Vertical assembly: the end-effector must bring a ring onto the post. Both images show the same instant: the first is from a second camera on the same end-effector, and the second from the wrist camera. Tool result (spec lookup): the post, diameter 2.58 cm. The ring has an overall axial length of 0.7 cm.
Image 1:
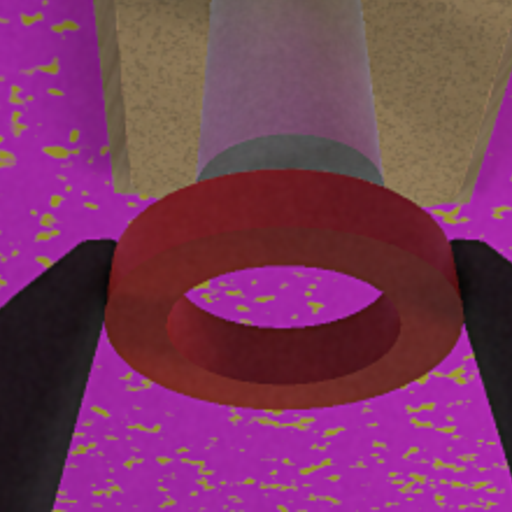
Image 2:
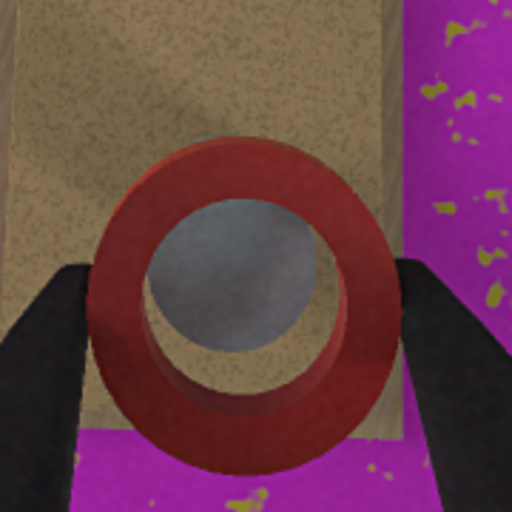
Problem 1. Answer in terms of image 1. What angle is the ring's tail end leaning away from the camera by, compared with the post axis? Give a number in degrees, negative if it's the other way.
0
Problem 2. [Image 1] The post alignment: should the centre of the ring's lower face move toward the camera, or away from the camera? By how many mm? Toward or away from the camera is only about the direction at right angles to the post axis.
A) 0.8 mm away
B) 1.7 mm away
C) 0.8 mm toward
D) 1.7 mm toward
A
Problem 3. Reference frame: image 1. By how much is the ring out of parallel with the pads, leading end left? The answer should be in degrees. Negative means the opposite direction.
0
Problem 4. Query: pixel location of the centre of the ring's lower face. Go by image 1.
(283, 271)
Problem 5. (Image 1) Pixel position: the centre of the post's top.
(289, 195)
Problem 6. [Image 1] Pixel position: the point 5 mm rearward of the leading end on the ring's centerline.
(283, 310)
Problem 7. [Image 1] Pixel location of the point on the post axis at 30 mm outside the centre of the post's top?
(294, 435)
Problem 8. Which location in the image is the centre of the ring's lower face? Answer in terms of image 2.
(241, 289)
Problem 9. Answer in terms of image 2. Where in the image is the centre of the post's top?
(231, 262)
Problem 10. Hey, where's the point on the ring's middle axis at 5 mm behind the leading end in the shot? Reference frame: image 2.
(243, 300)
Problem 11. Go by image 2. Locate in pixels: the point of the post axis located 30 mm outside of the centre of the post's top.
(239, 327)
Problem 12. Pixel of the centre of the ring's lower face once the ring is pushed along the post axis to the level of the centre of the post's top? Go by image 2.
(238, 267)
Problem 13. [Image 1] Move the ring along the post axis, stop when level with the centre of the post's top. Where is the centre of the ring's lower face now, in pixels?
(282, 191)
